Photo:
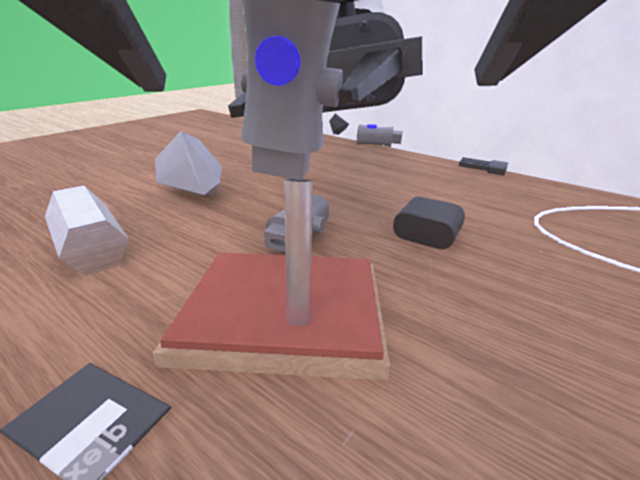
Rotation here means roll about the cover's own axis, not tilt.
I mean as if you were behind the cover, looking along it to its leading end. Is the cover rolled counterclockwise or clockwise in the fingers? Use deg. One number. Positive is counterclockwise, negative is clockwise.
-0.9
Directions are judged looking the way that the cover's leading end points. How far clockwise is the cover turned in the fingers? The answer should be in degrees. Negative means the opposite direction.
0.9
